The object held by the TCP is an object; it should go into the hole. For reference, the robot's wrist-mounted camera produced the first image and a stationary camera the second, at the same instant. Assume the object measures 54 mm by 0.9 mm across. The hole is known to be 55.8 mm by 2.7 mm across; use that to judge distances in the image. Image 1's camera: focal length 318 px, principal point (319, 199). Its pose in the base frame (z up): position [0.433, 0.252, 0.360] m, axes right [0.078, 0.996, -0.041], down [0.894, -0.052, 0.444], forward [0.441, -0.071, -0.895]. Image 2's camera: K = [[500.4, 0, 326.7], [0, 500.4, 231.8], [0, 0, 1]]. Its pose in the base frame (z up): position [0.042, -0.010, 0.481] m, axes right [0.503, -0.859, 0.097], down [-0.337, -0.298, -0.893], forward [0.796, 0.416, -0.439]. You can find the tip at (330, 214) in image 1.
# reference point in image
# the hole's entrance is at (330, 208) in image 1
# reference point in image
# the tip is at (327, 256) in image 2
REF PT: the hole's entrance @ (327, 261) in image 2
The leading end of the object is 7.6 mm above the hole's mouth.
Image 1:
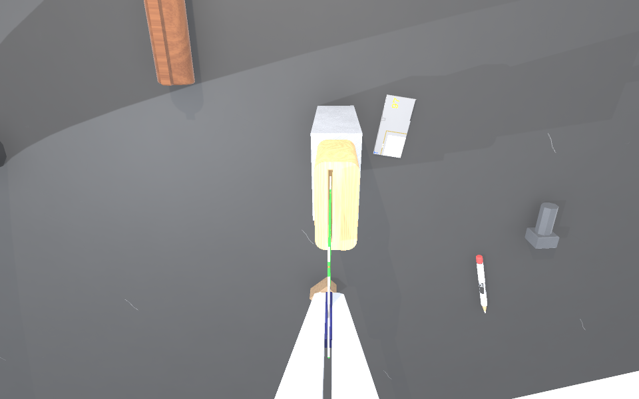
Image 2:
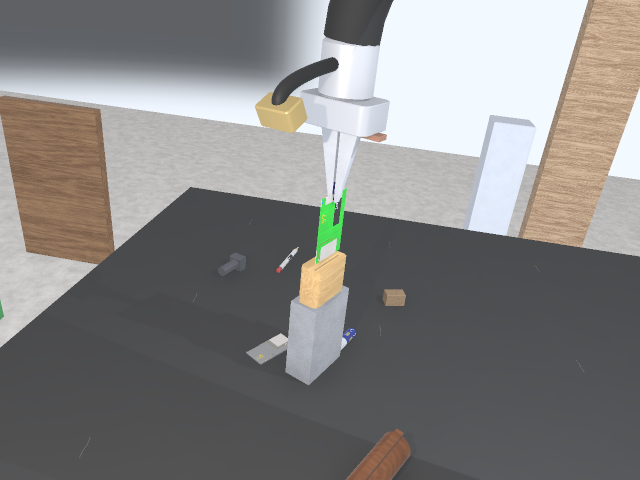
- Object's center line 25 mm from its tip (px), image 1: (330, 234)
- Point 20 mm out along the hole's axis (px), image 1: (330, 223)
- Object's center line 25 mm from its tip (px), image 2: (329, 239)
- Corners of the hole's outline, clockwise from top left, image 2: (313, 269), (338, 253), (339, 254), (315, 270)
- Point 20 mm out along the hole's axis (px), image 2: (328, 248)
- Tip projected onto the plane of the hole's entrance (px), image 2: (327, 261)
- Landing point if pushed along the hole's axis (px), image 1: (330, 208)
